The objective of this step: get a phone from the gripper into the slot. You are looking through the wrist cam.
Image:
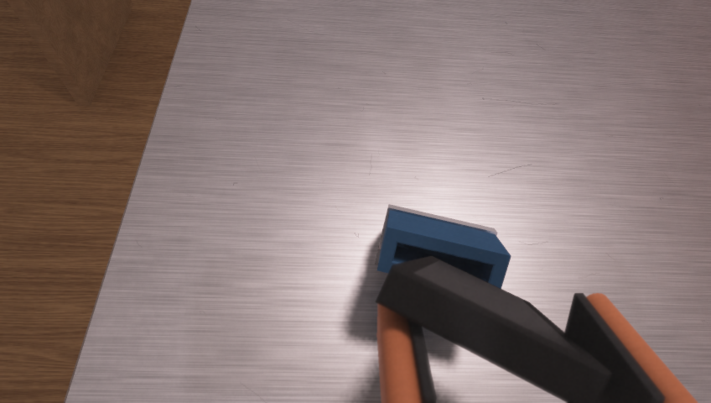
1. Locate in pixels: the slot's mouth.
x=442, y=263

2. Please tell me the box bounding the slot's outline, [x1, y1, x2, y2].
[393, 243, 493, 283]

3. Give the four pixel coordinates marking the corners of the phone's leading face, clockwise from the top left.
x=432, y=257, x=526, y=302, x=519, y=318, x=425, y=272

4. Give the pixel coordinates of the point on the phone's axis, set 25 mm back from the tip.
x=476, y=292

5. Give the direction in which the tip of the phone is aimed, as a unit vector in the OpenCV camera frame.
[0.25, 0.10, 0.96]

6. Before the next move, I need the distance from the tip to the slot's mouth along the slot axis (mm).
14

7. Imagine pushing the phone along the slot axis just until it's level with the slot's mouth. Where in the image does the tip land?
x=470, y=275

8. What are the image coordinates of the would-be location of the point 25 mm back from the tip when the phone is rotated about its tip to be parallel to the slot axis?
x=485, y=312

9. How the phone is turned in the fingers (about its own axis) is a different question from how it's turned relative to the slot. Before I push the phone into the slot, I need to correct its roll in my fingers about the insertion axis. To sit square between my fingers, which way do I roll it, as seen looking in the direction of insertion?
Counterclockwise

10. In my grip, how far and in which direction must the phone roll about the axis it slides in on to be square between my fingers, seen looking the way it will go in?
25° counterclockwise

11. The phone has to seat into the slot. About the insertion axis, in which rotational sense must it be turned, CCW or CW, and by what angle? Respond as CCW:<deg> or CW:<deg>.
CCW:10

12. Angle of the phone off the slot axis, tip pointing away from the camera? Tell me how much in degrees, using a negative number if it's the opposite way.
19

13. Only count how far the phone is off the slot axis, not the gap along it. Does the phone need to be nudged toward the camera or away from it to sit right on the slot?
Toward it

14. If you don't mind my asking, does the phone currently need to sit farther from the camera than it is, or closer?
closer

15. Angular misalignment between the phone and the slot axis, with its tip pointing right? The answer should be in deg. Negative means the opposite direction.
2

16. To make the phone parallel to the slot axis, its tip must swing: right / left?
Left
